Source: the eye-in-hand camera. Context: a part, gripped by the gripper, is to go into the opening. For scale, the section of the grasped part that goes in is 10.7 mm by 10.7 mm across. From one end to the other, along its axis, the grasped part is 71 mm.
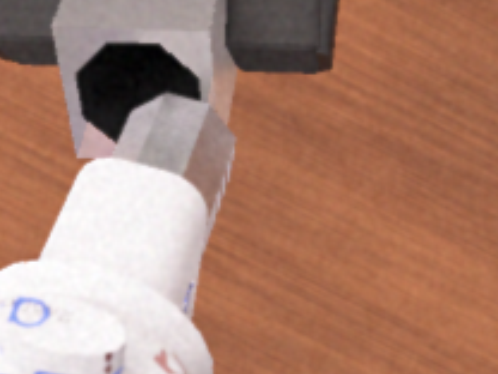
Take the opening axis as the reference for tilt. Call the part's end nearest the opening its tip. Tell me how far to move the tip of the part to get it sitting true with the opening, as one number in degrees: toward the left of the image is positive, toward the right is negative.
6°
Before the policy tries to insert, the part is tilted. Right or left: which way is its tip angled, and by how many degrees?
Right, 6 degrees
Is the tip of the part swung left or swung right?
It's swung right.
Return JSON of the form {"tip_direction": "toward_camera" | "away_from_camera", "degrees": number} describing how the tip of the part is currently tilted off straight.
{"tip_direction": "toward_camera", "degrees": 3}
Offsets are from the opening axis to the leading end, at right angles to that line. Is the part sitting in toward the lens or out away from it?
out
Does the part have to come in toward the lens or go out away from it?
in
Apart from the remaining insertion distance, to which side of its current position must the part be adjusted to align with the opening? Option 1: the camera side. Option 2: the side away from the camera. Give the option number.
1
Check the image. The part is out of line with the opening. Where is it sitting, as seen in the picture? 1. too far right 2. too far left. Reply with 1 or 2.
1
